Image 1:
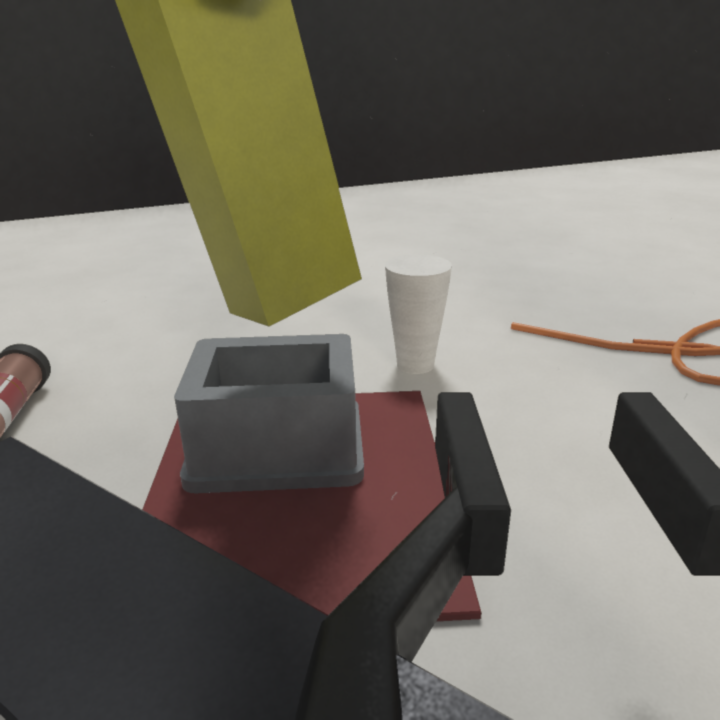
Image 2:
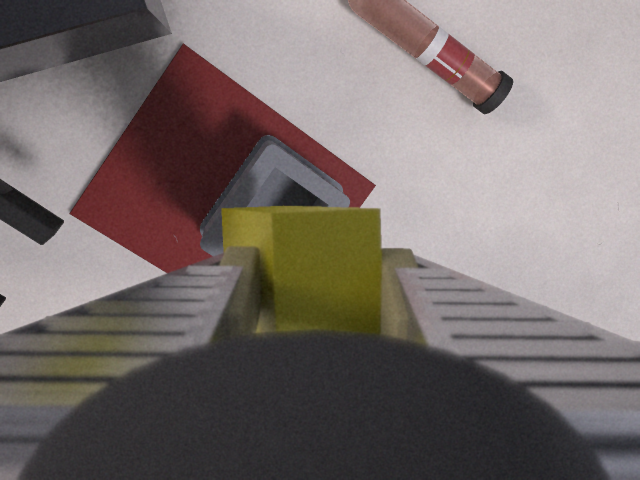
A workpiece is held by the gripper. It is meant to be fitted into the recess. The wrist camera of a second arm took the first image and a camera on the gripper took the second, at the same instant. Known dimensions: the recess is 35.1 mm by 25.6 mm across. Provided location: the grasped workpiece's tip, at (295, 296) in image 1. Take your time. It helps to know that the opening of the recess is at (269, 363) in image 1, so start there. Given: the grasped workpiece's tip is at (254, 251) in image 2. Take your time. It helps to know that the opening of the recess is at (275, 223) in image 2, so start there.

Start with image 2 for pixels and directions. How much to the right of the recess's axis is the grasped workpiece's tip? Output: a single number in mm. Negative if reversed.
-8.8

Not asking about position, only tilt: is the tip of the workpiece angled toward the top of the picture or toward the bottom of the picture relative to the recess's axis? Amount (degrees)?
10° down

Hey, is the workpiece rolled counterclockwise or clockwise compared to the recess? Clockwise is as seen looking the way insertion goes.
Counterclockwise

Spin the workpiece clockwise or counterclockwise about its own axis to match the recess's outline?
Clockwise

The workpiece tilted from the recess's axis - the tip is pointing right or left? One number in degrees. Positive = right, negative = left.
-8

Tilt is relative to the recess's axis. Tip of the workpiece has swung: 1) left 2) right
1

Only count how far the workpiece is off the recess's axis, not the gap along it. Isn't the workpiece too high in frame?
No
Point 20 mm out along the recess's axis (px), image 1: (264, 300)
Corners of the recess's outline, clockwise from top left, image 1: (216, 347), (329, 343), (329, 382), (202, 387)
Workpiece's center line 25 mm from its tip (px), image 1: (268, 207)
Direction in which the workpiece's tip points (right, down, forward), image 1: [0.24, 0.87, 0.44]
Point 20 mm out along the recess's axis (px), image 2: (279, 235)
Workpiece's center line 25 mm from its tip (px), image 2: (268, 258)
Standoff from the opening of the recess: 22.4 mm
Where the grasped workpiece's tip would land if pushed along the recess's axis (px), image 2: (253, 236)
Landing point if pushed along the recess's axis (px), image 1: (300, 369)

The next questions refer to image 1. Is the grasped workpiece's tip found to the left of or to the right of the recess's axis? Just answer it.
Right

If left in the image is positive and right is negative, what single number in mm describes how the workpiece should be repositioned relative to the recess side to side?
+8.7 mm
